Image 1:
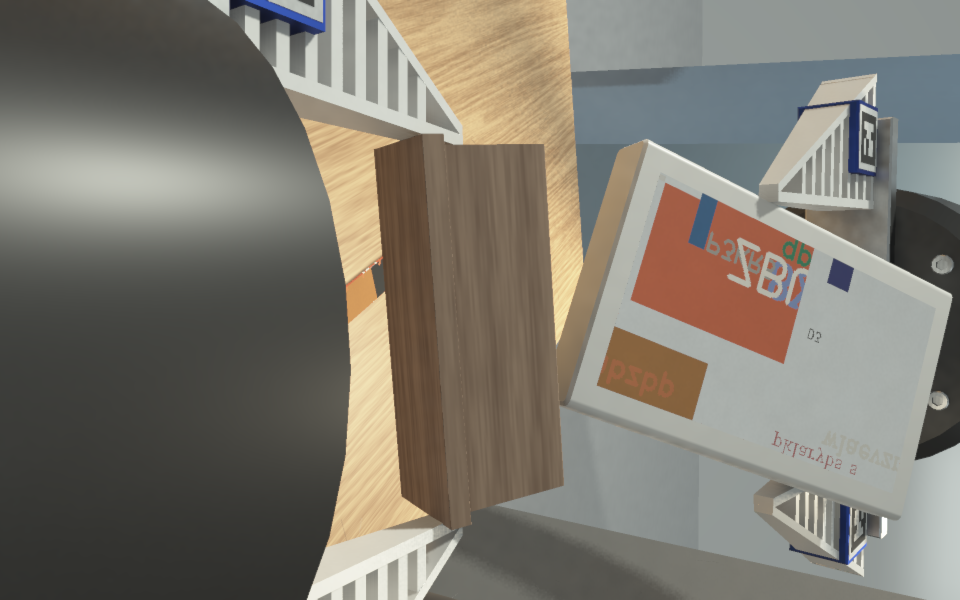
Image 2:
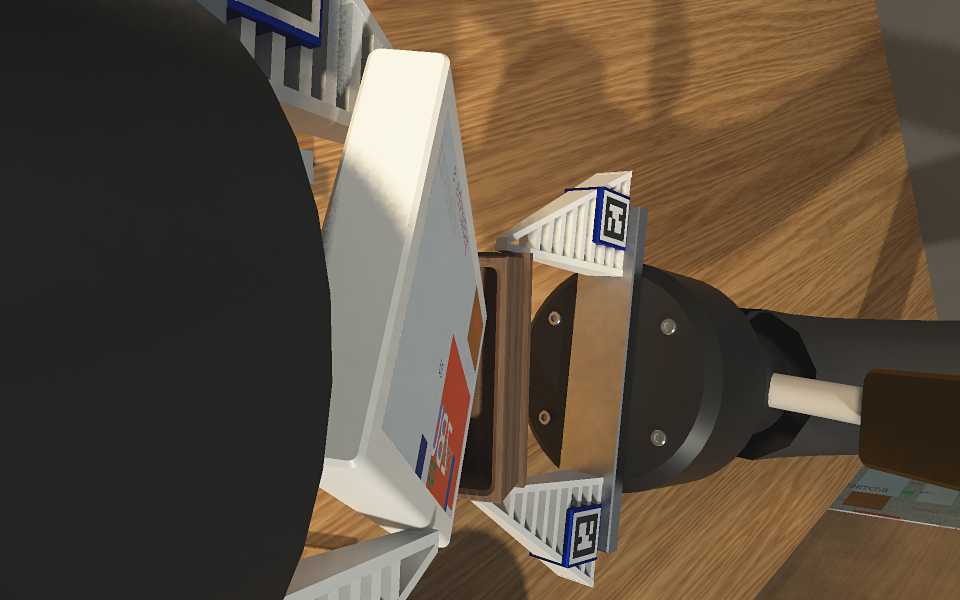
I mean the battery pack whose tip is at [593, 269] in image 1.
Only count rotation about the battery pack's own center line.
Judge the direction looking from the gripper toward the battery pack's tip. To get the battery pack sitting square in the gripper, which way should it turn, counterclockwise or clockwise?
Counterclockwise
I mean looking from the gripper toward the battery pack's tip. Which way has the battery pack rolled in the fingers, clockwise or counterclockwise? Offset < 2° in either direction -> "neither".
Clockwise
